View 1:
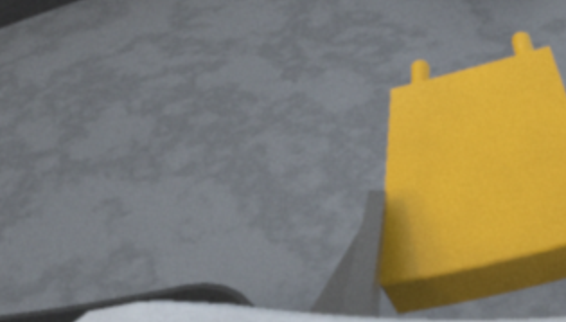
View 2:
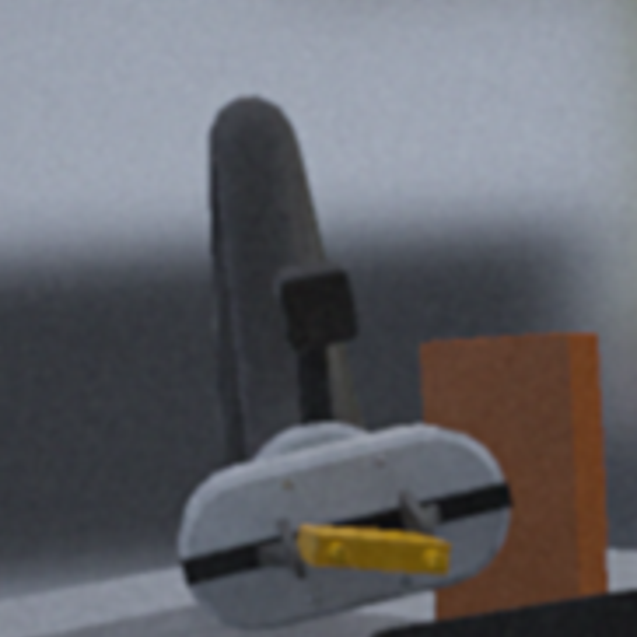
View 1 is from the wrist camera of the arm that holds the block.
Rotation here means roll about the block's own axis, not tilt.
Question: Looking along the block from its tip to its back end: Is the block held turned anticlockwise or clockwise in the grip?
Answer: Clockwise

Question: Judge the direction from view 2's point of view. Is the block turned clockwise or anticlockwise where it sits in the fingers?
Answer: Clockwise

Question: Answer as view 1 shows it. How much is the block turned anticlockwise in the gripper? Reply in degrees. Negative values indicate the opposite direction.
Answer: 18.1

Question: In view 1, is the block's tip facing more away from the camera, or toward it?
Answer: Away

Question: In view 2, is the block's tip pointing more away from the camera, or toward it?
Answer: Toward
